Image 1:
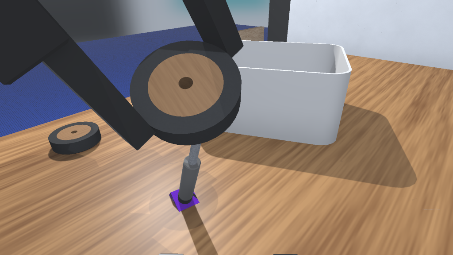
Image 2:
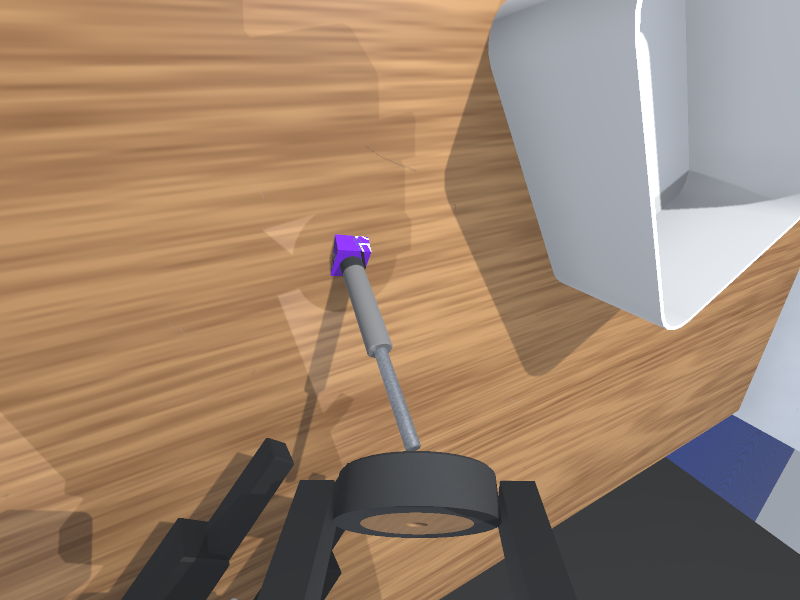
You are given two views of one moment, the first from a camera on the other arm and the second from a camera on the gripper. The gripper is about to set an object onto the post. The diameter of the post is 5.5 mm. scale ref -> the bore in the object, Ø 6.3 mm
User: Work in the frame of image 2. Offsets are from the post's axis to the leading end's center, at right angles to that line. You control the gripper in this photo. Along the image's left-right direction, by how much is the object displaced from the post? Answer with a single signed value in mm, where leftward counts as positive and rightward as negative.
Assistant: +2 mm
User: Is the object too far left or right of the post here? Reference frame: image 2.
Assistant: left
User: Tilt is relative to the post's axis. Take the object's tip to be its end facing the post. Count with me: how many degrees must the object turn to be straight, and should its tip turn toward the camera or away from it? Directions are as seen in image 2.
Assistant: 3 degrees, toward the camera.
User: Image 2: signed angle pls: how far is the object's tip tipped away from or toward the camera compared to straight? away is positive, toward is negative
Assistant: +3°
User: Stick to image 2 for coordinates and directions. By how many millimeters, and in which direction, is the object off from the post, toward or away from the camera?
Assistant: 7 mm toward the camera
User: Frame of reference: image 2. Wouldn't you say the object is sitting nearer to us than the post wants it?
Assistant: Yes
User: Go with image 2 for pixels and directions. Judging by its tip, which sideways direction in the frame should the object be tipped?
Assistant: Left
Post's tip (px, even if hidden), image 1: (201, 118)
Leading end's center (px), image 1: (190, 98)
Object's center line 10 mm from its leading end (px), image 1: (186, 87)
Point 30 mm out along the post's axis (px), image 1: (210, 71)
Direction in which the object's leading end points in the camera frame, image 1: [0.02, 0.43, 0.90]
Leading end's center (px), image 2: (417, 476)
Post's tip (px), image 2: (413, 449)
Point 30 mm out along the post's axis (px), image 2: (447, 548)
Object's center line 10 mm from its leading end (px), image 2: (417, 512)
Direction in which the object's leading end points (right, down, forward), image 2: [0.01, -0.76, 0.65]
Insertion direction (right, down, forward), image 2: [-0.33, -0.73, 0.60]
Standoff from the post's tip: 10 mm
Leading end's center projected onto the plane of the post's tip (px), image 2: (406, 445)
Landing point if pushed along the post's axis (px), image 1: (188, 112)
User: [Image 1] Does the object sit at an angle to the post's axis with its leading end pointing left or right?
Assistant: Right
